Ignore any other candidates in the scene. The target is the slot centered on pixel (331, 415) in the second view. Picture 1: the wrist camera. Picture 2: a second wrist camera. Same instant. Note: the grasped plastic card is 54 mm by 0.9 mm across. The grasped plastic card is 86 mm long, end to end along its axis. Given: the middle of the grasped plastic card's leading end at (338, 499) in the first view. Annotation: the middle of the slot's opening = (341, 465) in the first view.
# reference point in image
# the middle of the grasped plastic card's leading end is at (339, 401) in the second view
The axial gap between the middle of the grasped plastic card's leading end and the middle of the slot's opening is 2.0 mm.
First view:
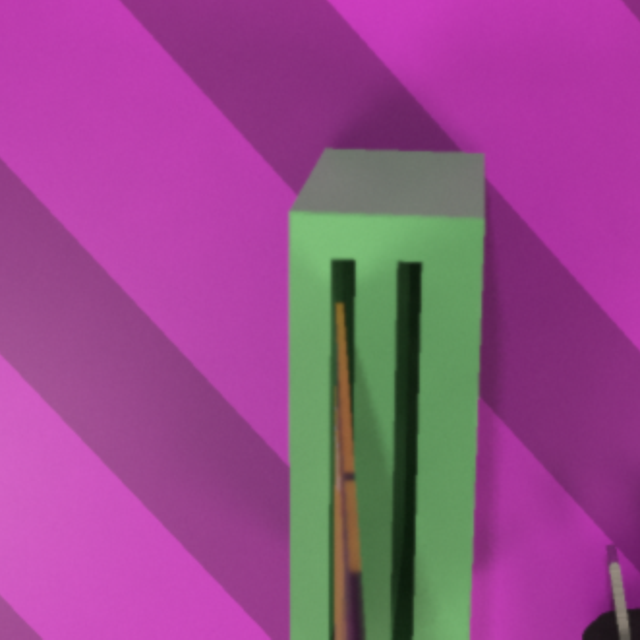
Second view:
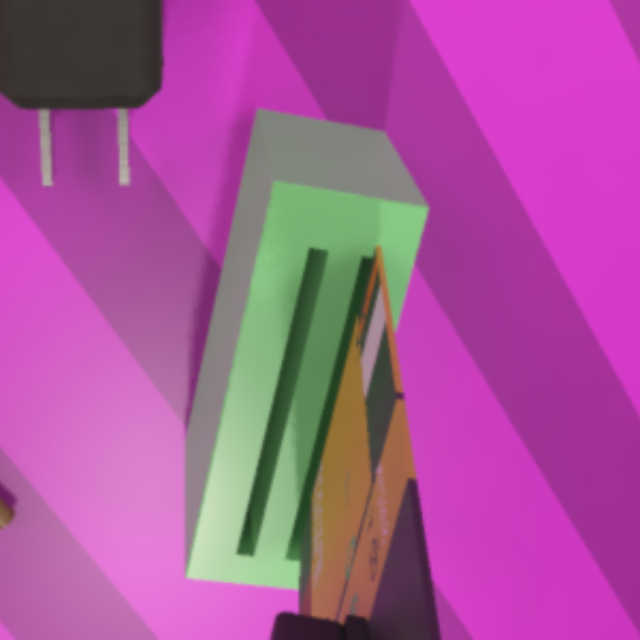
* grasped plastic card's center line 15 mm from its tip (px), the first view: (340, 560)
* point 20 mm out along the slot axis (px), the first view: (323, 540)
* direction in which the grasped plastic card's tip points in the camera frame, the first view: [0.00, -0.25, 0.97]
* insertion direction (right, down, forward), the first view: [0.13, -0.23, 0.96]
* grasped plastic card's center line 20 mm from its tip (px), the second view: (341, 473)
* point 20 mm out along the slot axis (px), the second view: (349, 492)
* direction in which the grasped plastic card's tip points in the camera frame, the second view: [0.00, -0.25, 0.97]
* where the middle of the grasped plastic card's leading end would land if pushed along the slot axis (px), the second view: (337, 394)
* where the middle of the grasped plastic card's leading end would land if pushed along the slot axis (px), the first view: (339, 492)
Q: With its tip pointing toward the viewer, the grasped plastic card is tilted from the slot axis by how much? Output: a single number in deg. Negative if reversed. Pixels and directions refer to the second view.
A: -4
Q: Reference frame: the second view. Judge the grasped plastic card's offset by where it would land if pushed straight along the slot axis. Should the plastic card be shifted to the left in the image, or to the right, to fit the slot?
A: It should be shifted to the left.
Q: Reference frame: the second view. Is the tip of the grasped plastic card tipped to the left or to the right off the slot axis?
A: right
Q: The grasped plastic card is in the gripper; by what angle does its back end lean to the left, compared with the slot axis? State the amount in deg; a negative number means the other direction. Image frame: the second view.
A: 6
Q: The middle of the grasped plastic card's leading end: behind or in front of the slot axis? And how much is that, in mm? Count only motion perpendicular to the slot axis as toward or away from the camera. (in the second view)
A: 3.5 mm in front
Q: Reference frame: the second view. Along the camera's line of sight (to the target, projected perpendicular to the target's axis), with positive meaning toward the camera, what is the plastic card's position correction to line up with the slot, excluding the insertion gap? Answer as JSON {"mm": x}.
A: {"mm": -3.5}
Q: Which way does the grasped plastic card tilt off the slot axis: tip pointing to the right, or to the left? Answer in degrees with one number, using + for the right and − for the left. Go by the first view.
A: -7
